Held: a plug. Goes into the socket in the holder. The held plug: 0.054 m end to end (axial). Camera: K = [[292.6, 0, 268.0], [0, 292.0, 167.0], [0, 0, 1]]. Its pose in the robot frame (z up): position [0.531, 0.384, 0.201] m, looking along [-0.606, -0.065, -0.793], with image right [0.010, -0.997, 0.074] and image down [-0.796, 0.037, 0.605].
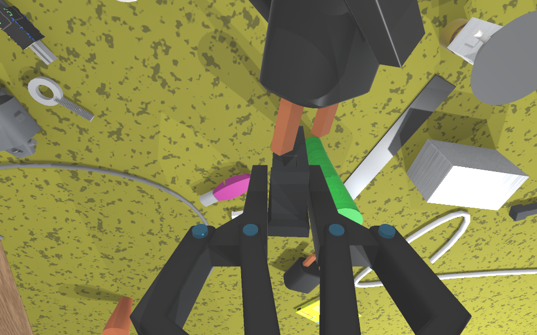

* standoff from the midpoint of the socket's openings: 4.6 mm
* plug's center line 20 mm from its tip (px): [317, 84]
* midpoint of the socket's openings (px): [289, 145]

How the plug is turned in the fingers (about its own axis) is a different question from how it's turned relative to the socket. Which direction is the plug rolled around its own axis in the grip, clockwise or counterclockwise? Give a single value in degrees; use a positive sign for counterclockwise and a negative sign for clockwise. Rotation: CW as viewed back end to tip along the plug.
15.4
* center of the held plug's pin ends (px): [301, 142]

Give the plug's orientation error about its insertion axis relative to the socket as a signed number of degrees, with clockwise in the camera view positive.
39.6°

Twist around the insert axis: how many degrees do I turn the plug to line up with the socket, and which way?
39.6°, counterclockwise

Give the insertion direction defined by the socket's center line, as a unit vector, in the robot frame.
[-0.99, 0.00, 0.10]

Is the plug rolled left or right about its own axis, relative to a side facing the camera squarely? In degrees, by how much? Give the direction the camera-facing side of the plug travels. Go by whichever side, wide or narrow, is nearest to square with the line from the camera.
left, 29.5°

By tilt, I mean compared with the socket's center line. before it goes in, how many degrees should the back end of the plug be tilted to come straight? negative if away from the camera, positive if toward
-1.5°
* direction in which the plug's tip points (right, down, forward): [-0.18, 0.82, 0.55]

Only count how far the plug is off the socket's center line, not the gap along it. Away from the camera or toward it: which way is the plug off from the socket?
toward

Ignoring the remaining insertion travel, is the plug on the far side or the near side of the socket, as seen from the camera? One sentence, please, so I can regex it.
It is on the near side.
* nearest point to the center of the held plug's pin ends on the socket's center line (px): [290, 133]

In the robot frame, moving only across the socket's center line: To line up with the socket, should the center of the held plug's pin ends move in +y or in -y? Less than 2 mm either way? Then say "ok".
+y
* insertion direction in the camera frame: [0.00, 0.85, 0.52]
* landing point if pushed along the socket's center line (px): [301, 154]

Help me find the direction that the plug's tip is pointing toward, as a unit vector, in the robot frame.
[-0.98, 0.17, 0.04]

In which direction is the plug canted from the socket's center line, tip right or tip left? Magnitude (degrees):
left, 10.2°

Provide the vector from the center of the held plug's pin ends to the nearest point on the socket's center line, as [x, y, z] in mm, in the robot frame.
[-0.7, 3.0, -6.8]
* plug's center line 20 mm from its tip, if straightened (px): [305, 82]
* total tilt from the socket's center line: 10.3°
